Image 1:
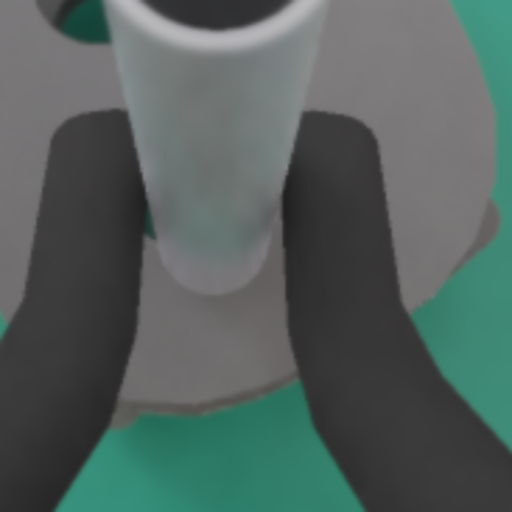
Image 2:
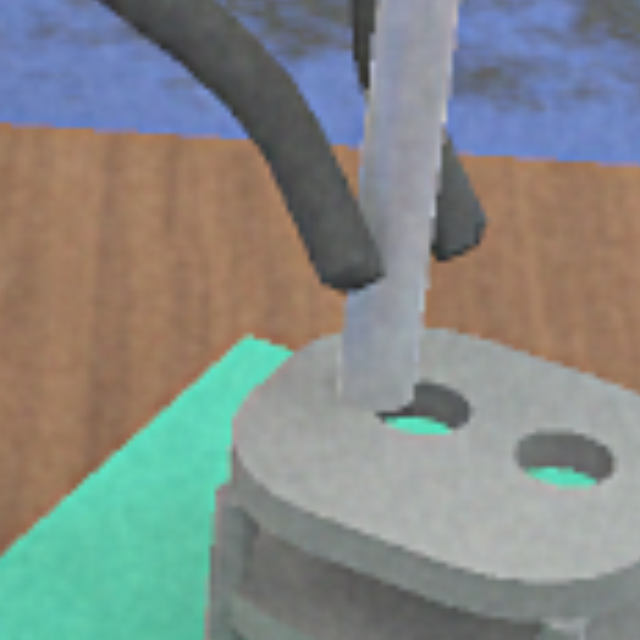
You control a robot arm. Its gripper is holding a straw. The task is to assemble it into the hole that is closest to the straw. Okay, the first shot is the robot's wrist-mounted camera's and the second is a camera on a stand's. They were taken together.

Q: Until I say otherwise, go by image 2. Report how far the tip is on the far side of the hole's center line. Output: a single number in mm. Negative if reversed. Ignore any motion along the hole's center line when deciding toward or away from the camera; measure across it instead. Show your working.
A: Tip at (375, 391), hole at (421, 407)
Gap along the axis ≈ 0.1 mm
Pushed straight in, it lands at (375, 392)
Its miss has a component of 9.4 px away from the camera
Scale that way ≈ 4.57 px/mm
Offset = 9.4 / 4.57 = 2.1 mm
So: 2.1
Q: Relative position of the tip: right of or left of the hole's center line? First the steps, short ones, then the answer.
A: Tip at (375, 391), hole at (421, 407)
Gap along the axis ≈ 0.1 mm
Pushed straight in, it lands at (375, 392)
Its miss has a component of 47.3 px left
Scale that way ≈ 8.61 px/mm
Offset = 47.3 / 8.61 = 5.5 mm
So: Left
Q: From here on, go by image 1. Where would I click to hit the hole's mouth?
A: (182, 173)
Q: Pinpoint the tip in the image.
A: (213, 238)
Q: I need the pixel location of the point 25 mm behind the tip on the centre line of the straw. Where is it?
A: (214, 180)
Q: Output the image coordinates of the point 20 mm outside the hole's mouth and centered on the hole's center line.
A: (177, 118)
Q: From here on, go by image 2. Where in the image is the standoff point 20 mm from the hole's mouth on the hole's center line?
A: (438, 259)
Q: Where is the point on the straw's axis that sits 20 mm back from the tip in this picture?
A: (391, 243)
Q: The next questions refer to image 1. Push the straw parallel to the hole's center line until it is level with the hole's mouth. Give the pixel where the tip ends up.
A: (213, 238)
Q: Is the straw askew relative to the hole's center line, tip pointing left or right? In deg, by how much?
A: 0°
